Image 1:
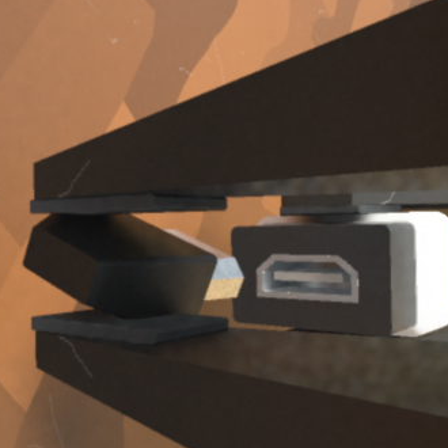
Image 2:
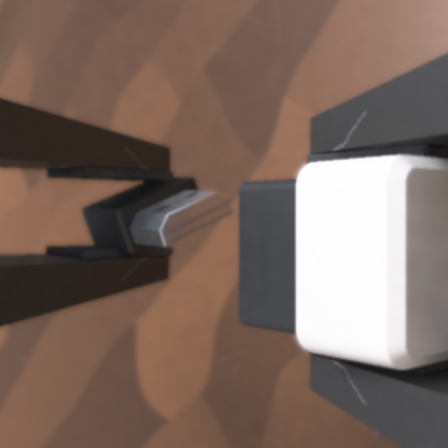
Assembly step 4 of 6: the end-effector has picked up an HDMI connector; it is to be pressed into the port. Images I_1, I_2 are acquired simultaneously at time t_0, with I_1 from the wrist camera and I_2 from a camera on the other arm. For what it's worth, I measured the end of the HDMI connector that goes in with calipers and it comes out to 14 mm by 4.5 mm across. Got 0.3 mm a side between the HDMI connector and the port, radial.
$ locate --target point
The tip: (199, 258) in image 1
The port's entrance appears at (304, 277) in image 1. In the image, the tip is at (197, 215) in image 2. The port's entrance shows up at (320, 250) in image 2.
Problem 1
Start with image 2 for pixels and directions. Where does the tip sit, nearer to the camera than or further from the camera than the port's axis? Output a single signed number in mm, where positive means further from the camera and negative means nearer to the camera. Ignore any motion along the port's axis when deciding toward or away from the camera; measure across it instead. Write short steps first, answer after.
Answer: Image 2: tip at (197, 215), port at (320, 250)
Image 1: tip at (199, 258), port at (304, 277)
Let g be the gap along the axis, d the offset away from image 2's camera, and s the offset downward in image 2
s ≈ -4.5 mm
In image 2 it looks 19.3 mm out along the axis: 0.71 g - 0.71 d - 0.03 s = 19.3
In image 1 it looks 12.5 mm out along the axis: 0.44 g + 0.89 d + 0.15 s = 12.5
Solving: g = 28.0 mm, d = 1.0 mm
Answer: 1.0

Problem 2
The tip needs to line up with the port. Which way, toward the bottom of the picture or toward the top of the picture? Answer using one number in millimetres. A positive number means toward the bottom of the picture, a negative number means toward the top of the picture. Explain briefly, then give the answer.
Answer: Tip at (197, 215), port at (320, 250)
Gap along the axis ≈ 28.1 mm
Pushed straight in, it lands at (326, 214)
Its miss has a component of 35.8 px toward the top of the picture
Scale that way ≈ 7.92 px/mm
Offset = 35.8 / 7.92 = 4.5 mm
Answer: 4.5

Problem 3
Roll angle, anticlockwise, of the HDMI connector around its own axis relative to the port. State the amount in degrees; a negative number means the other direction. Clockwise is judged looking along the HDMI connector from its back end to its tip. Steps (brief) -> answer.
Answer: Across its tip, its midline runs from (192, 202) to (201, 229)
Matched to the port, that would run from (197, 201) to (196, 230)
So it's rolled about 22° clockwise
Answer: -22

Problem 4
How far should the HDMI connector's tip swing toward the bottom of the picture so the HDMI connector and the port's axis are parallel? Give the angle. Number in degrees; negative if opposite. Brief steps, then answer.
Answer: Tip at (197, 215)
20 mm back along its center line: (130, 212)
If it were straight, that would be at (130, 216)
The difference has a component of 4.2 px toward the top of the picture
At about 5.69 px/mm, that's 4.2 / 5.69 = 0.7 mm
Its back end leans asin(0.7 / 20) = 2° that way, so its tip points toward the bottom of the picture
Answer: -2
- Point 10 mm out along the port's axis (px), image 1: (274, 282)
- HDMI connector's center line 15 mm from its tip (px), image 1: (128, 261)
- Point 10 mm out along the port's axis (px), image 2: (268, 248)
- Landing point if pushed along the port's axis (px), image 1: (297, 248)
